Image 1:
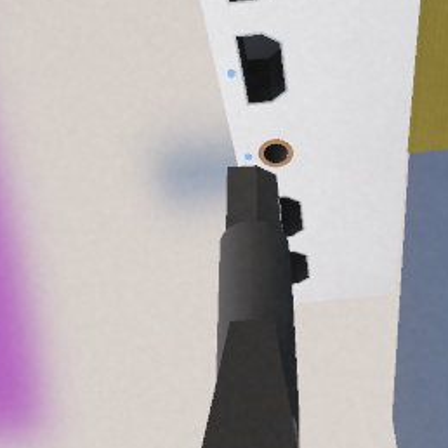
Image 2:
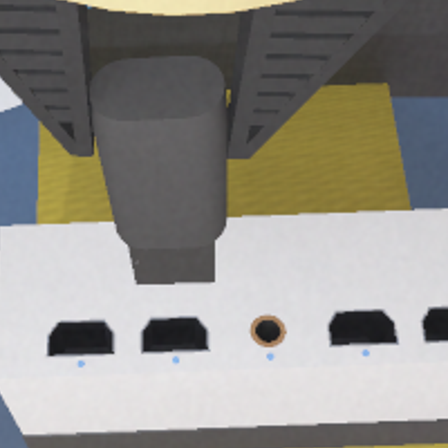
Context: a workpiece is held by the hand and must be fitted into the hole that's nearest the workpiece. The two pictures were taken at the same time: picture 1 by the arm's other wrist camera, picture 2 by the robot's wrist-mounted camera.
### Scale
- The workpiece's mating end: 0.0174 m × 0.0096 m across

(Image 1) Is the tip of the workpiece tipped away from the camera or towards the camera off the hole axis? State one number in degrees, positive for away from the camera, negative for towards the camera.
4

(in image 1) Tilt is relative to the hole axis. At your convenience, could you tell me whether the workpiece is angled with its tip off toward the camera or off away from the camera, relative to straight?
Away

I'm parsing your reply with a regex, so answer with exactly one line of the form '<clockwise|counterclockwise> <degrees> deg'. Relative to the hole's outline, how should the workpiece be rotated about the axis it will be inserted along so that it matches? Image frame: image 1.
counterclockwise 3 deg

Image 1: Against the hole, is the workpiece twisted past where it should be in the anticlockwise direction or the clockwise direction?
clockwise
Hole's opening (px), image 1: x=262, y=69
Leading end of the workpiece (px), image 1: x=256, y=199
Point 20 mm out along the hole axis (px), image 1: x=265, y=126
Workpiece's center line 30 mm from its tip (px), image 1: x=258, y=312
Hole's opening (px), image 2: x=174, y=334
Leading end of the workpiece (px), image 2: x=175, y=265
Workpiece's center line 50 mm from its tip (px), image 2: x=159, y=112
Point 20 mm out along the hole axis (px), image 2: x=175, y=300
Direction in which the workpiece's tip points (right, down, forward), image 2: [0.08, 0.36, 0.93]
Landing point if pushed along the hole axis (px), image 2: x=174, y=343
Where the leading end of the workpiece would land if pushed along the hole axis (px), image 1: x=251, y=70
